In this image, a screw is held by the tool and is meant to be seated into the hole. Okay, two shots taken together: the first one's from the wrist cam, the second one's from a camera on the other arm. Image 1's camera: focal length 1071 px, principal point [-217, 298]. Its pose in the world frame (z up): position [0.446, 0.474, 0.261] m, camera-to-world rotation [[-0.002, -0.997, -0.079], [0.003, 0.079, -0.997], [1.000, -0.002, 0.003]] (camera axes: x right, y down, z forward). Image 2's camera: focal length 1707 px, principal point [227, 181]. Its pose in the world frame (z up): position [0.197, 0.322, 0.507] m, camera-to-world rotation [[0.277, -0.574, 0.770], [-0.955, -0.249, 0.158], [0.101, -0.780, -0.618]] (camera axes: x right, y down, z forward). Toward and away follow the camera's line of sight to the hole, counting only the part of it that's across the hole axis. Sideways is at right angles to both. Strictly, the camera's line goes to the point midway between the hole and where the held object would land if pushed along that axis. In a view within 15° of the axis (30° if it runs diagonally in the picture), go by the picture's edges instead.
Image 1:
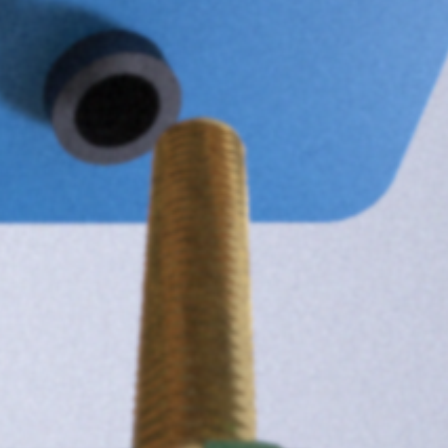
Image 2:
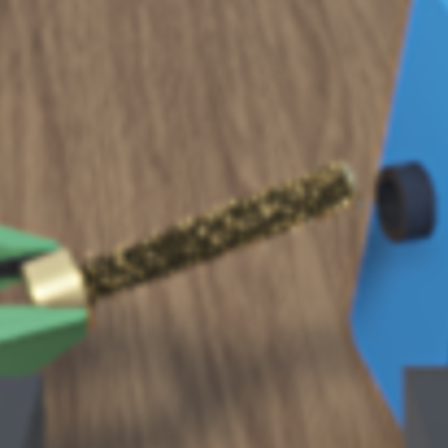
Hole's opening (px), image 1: [117, 111]
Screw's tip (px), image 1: [198, 152]
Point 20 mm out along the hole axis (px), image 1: [162, 205]
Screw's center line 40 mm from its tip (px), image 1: [194, 390]
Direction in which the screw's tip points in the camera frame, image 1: [0.29, -0.62, 0.73]
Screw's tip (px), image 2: [349, 182]
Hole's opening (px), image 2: [390, 204]
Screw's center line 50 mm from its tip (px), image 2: [102, 278]
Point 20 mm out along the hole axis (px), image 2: [294, 218]
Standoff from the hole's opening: 9.7 mm
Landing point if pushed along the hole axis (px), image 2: [395, 176]
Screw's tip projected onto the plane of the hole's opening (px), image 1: [173, 110]
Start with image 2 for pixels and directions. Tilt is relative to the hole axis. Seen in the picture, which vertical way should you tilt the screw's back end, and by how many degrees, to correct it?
Up, 13°
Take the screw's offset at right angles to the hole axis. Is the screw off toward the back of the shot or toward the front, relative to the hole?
Toward the front
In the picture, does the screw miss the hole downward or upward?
It misses upward in the picture.
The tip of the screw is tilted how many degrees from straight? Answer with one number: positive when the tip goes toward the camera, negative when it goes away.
+11°
